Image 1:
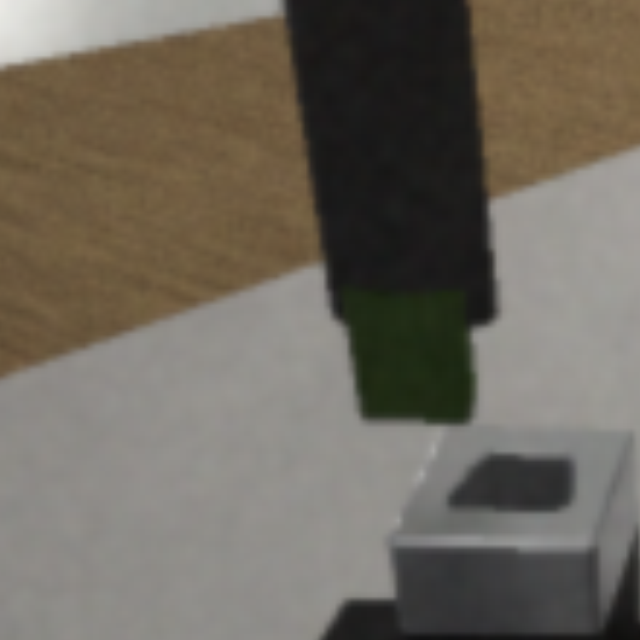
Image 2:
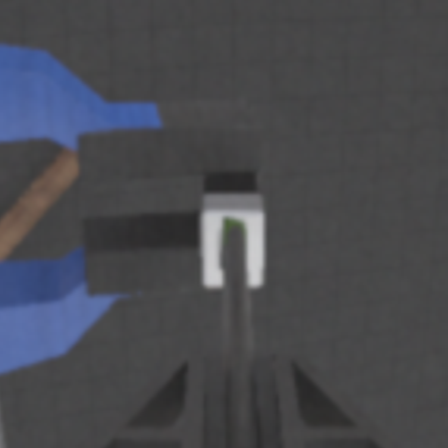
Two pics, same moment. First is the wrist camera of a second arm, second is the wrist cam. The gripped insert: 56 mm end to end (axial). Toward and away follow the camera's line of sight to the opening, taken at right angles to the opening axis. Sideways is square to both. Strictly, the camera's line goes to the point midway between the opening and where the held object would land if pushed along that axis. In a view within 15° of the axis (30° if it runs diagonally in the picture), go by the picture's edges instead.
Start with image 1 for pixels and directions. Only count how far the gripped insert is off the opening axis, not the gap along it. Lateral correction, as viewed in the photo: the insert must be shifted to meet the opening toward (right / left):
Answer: Right

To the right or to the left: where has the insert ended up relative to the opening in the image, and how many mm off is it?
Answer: To the left, 4 mm

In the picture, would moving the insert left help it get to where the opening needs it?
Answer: No
